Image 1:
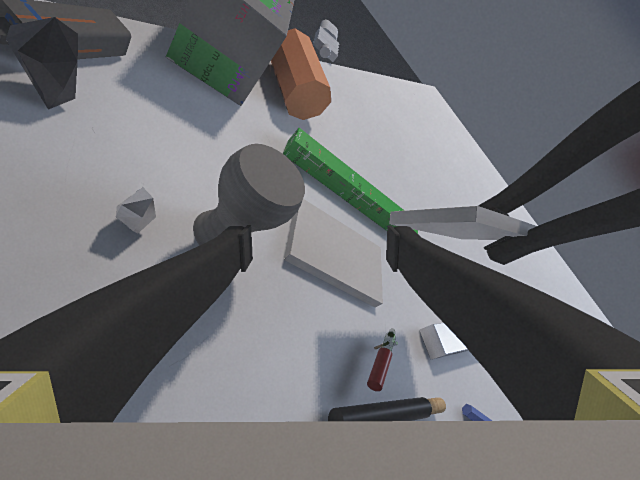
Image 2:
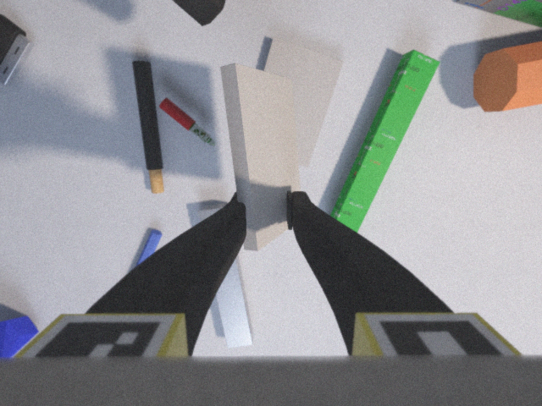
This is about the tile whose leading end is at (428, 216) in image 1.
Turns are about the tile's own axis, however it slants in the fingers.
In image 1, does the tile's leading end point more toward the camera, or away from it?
Toward
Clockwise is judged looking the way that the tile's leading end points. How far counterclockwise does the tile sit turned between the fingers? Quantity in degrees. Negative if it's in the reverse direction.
+29
